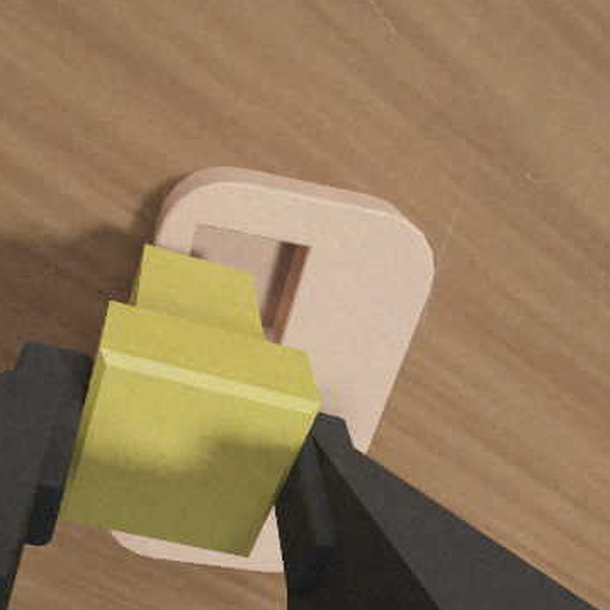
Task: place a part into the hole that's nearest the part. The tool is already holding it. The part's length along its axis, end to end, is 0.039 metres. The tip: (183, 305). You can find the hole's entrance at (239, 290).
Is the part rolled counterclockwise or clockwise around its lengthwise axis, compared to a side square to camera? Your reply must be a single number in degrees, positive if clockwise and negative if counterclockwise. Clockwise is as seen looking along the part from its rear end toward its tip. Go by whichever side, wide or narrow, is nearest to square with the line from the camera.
16
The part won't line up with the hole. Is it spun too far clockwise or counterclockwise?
It's spun 5° too far clockwise.
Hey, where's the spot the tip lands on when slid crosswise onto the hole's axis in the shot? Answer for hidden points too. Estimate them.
(242, 302)
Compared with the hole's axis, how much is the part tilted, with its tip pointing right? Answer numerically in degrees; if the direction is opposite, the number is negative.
2
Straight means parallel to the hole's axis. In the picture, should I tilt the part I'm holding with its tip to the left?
Yes
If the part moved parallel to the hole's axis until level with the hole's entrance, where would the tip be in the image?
(182, 292)
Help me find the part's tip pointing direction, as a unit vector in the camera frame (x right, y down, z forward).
[-0.02, -0.51, 0.86]
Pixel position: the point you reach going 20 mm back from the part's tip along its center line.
(182, 374)
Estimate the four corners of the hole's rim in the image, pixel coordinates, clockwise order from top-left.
(195, 225), (309, 247), (279, 348), (173, 330)
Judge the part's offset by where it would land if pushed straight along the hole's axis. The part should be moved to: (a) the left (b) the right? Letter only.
b
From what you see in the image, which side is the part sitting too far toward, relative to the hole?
The left
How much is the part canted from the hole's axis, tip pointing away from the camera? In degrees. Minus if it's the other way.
-2
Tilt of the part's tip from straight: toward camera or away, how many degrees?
Toward, 2°
